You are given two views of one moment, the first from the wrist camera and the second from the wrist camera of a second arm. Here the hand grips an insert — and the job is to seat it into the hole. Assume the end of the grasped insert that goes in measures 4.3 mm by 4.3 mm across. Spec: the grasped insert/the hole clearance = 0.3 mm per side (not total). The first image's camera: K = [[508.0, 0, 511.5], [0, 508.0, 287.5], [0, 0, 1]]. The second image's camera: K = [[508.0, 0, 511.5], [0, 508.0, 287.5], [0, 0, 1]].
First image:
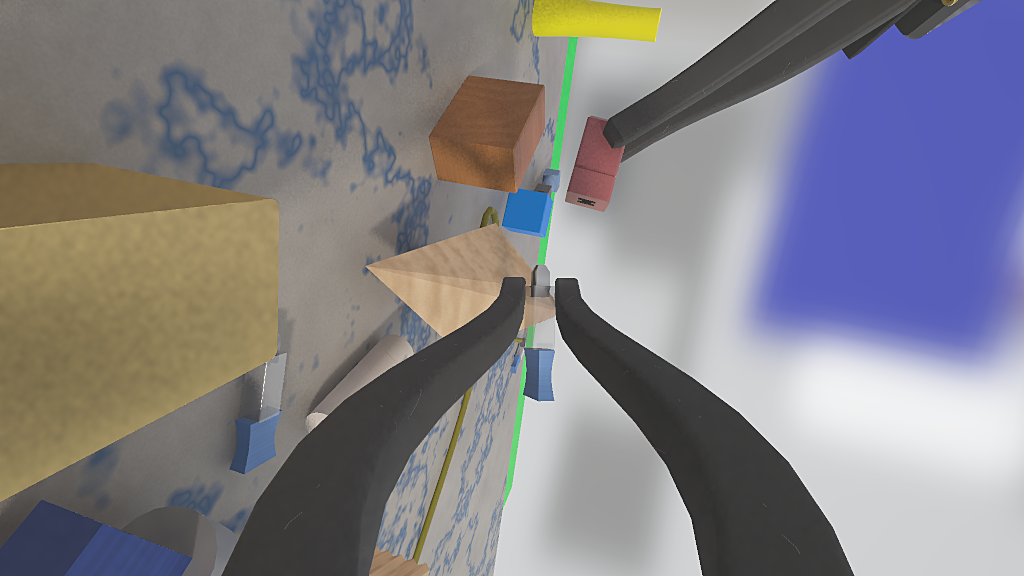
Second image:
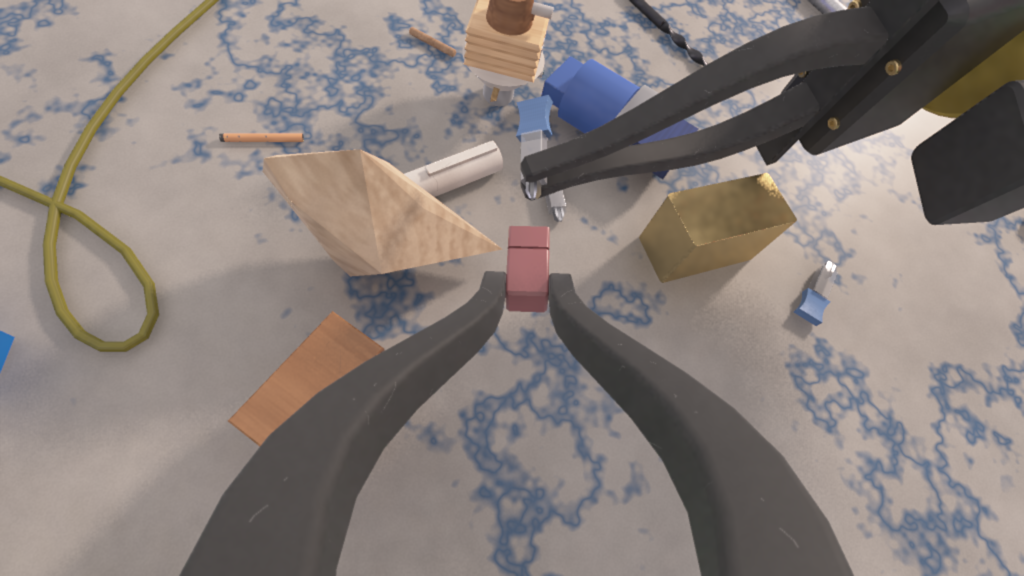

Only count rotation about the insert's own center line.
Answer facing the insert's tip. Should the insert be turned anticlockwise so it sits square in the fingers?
no
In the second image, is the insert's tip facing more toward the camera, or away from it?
toward
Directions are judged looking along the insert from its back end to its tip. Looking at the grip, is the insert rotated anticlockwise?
no
